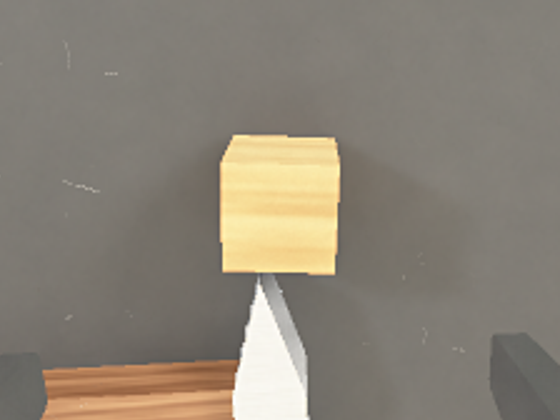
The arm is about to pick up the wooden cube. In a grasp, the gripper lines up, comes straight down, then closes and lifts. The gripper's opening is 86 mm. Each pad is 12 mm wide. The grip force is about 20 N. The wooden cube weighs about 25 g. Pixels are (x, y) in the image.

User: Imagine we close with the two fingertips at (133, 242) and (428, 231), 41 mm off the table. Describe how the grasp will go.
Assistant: The fingers miss it, and close on air.
